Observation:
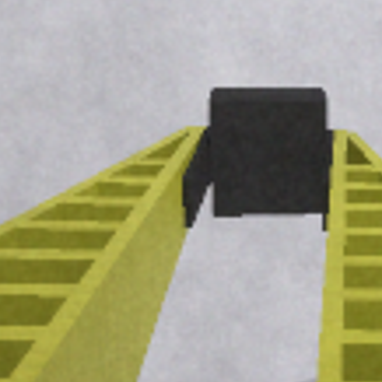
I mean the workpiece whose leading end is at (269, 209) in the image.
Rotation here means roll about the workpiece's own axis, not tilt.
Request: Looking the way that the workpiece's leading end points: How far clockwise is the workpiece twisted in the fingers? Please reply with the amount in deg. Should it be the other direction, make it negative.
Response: -6.4

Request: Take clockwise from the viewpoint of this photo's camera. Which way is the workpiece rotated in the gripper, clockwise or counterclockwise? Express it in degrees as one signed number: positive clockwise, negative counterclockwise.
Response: -6.4
